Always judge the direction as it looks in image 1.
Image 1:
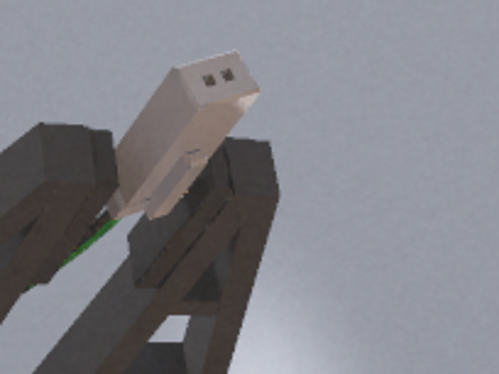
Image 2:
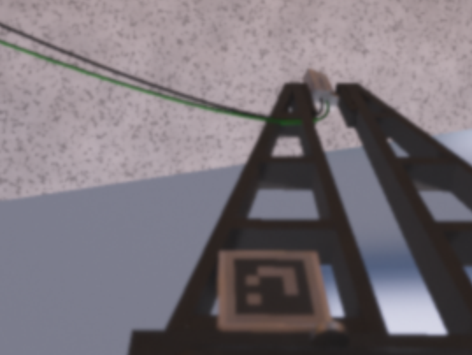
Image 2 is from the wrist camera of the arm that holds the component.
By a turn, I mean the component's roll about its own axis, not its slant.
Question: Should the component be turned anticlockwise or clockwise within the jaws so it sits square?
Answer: Clockwise
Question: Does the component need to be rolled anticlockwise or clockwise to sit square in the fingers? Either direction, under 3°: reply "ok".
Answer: Clockwise
